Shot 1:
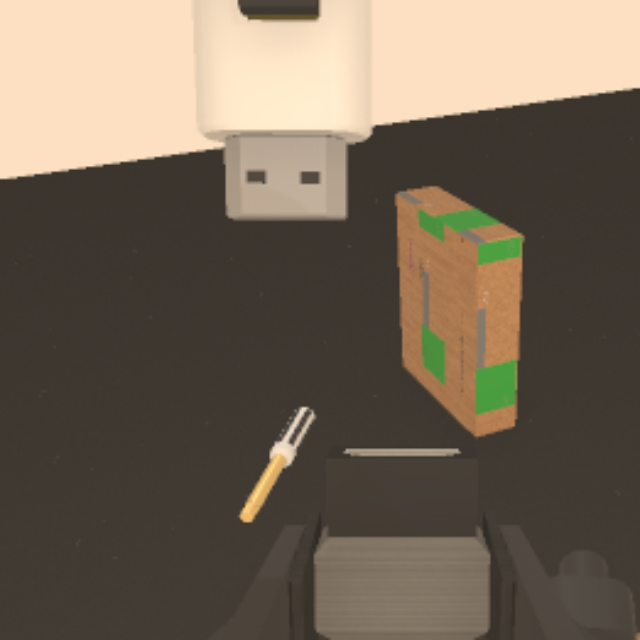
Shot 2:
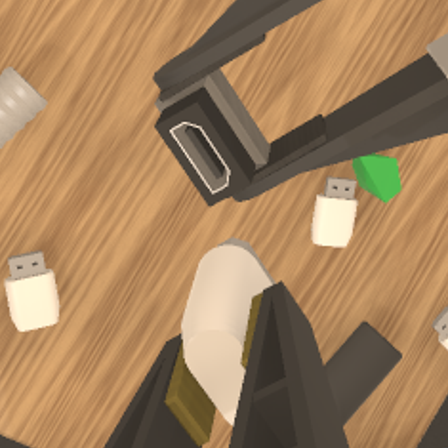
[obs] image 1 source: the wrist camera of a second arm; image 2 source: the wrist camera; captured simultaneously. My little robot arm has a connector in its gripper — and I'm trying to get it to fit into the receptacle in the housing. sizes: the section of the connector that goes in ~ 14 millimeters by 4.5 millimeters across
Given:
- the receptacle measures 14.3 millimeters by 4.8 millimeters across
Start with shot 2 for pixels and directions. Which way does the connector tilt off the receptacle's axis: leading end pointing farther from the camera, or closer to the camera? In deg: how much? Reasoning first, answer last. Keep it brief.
If it were straight, the connector would be seen about 28° from end-on
It's seen about 28° from end-on
Its rear end leans 28 - 28 = 0°
=> 0 deg
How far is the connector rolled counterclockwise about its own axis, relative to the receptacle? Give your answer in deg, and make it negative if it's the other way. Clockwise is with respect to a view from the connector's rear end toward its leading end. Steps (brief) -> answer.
Across its leading end, its midline runs from (241, 277) to (264, 265)
Matched to the receptacle, that would run from (241, 277) to (264, 265)
So it's rolled about 0°
=> 0
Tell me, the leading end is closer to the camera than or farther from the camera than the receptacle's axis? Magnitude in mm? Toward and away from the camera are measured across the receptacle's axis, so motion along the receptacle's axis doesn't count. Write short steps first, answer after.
Shot 2: leading end at (252, 271), receptacle at (203, 155)
Shot 1: leading end at (286, 217), receptacle at (402, 452)
Let g be the gap along the axis, d the offset away from shot 2's camera, and s the offset to the right in shot 2
s ≈ 13.5 mm
In shot 2 it looks 15.1 mm out along the axis: 0.38 g + 0.92 d - 0.09 s = 15.1
In shot 1 it looks 27.7 mm out along the axis: 0.99 g + 0.12 d - 0.12 s = 27.7
Solving: g = 28.9 mm, d = 5.8 mm
=> 5.8 mm farther
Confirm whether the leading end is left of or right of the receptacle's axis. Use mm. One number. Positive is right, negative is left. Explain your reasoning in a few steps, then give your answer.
Leading end at (252, 271), receptacle at (203, 155)
Gap along the axis ≈ 29.0 mm
Pushed straight in, it lands at (265, 200)
Its miss has a component of 71.7 px right
Scale that way ≈ 5.31 px/mm
Offset = 71.7 / 5.31 = 13.5 mm
=> 13.5
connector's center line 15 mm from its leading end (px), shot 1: (284, 82)
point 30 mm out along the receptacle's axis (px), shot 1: (402, 213)
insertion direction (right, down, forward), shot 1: [0.00, 0.98, 0.18]
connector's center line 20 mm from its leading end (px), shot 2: (240, 335)
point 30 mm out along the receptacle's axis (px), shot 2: (178, 223)
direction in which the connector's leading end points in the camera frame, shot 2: [0.00, -0.32, 0.95]
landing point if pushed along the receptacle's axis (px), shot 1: (292, 459)
